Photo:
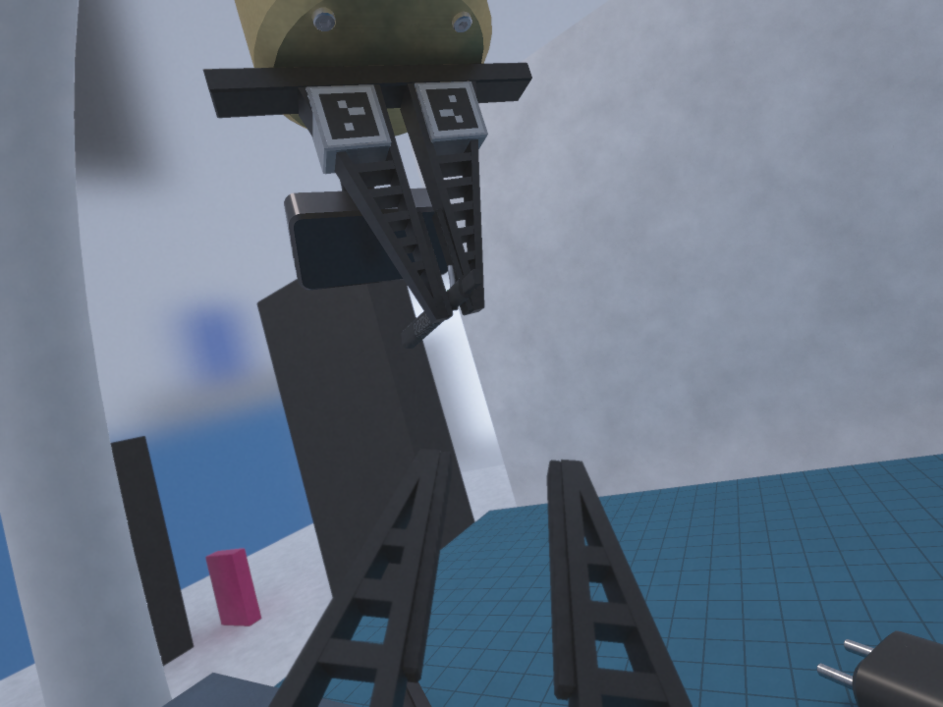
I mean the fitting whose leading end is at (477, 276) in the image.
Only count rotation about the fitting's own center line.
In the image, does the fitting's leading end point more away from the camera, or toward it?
toward
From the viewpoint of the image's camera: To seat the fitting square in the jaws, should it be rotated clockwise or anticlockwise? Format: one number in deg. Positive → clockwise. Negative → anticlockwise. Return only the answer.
-11
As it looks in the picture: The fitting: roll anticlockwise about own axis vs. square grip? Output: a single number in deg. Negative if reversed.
-11
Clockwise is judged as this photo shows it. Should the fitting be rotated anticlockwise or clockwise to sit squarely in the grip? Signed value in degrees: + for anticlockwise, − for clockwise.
+11
